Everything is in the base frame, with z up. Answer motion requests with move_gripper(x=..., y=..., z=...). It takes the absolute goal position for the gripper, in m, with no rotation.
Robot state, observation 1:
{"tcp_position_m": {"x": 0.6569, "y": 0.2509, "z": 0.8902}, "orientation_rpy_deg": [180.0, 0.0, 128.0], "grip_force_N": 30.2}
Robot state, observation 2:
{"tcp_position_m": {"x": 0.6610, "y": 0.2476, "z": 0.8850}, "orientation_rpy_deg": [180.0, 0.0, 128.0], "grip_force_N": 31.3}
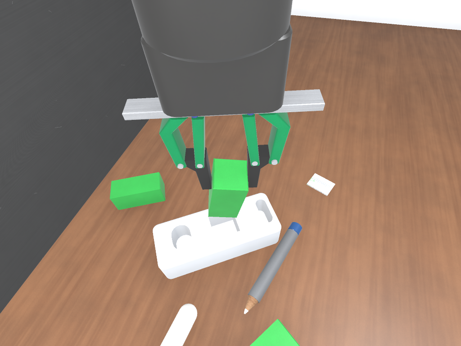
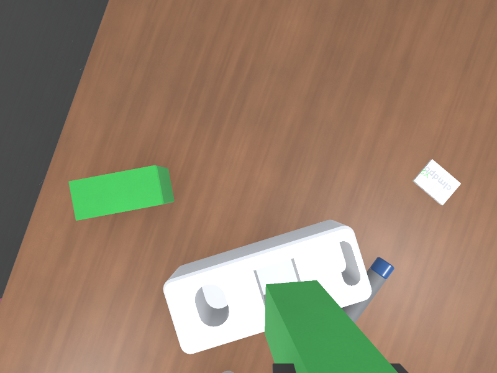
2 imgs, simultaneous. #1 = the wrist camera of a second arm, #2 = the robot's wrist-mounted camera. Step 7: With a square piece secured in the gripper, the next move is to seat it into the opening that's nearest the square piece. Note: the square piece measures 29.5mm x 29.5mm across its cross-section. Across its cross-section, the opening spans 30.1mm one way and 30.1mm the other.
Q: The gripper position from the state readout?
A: {"x": 0.6610, "y": 0.2476, "z": 0.8850}

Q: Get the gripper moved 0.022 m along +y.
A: move_gripper(x=0.6610, y=0.2696, z=0.8850)
